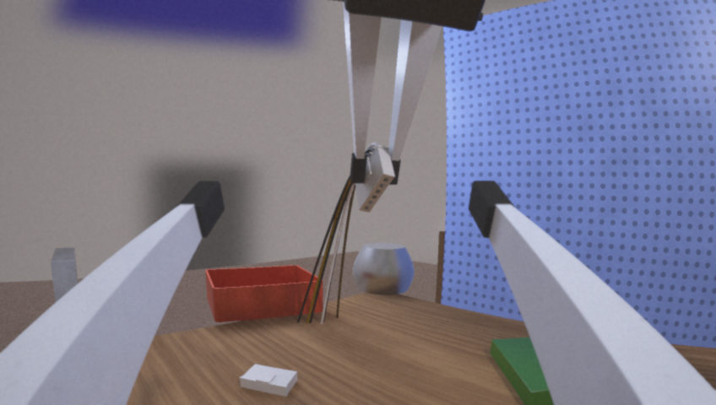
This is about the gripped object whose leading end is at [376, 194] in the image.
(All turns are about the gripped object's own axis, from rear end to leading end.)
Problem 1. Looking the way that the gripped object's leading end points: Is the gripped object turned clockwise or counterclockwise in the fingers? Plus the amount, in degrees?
16° counterclockwise
